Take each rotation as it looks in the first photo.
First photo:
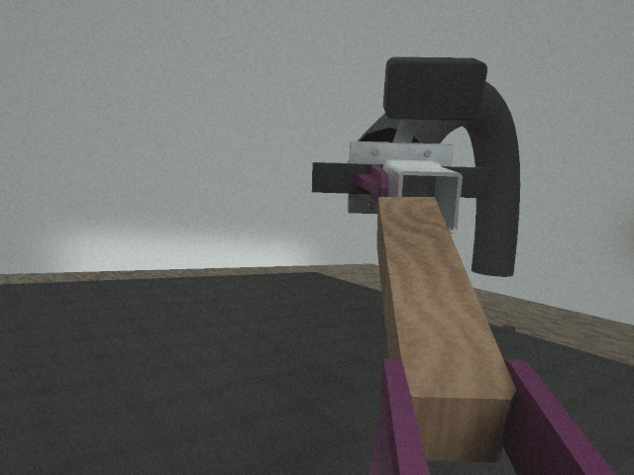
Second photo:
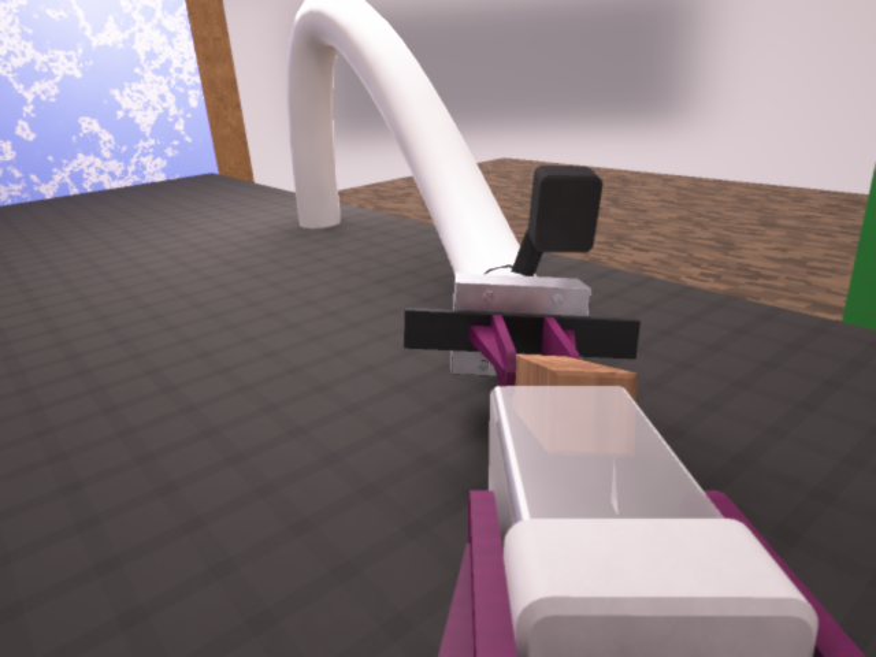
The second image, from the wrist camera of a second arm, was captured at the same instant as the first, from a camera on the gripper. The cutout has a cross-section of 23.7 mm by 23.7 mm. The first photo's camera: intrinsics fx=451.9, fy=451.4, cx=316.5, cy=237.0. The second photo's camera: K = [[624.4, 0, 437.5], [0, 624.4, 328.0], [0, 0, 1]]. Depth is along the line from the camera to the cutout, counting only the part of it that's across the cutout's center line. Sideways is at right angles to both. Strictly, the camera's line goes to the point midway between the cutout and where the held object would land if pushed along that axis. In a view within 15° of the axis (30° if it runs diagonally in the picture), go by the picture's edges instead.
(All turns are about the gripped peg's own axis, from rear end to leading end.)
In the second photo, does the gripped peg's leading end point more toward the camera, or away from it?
Toward

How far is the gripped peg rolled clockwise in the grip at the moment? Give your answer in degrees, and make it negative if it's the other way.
0
